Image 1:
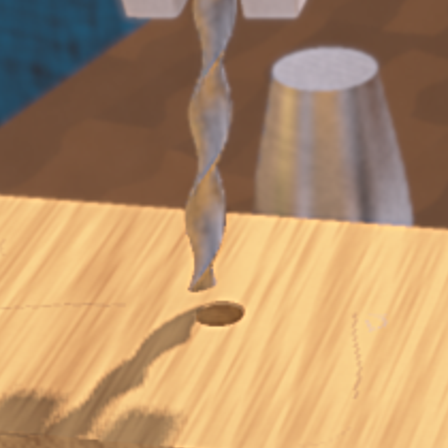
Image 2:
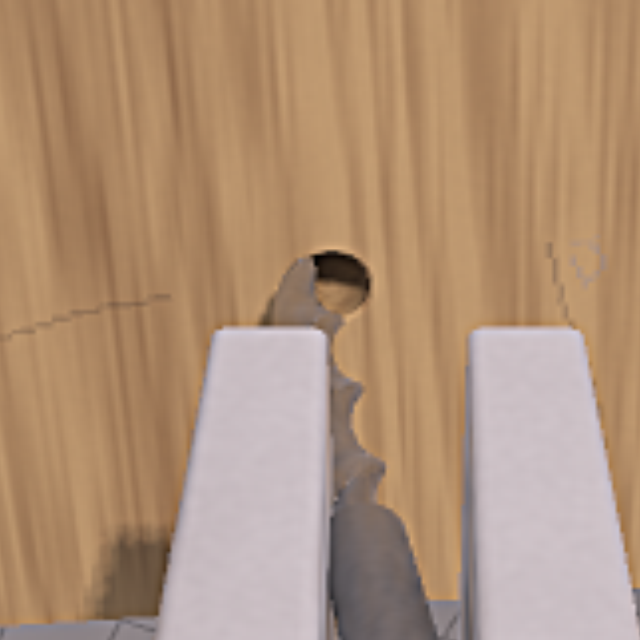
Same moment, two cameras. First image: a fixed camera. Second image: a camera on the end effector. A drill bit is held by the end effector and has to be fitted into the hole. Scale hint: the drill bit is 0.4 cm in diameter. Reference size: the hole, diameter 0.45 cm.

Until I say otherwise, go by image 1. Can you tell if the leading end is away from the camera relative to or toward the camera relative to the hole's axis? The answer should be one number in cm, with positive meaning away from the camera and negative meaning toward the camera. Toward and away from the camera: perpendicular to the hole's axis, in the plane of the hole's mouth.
0.2

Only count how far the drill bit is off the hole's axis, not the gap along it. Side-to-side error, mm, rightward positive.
-1 mm

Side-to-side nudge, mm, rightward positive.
1 mm

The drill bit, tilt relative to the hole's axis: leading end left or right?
left

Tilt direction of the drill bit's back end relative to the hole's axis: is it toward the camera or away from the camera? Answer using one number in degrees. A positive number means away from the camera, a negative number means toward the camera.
8

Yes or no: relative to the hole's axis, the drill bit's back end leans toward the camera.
no
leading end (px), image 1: (202, 286)
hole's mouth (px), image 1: (219, 313)
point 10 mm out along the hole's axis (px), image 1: (212, 219)
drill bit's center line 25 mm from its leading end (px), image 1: (214, 26)
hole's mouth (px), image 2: (331, 288)
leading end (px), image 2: (298, 288)
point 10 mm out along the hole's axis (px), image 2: (339, 378)
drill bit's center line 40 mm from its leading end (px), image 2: (380, 605)
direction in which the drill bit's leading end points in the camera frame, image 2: [-0.12, -0.45, 0.88]
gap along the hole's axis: 0.2 cm
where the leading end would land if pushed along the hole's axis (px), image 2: (297, 270)
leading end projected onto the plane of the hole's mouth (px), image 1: (203, 305)
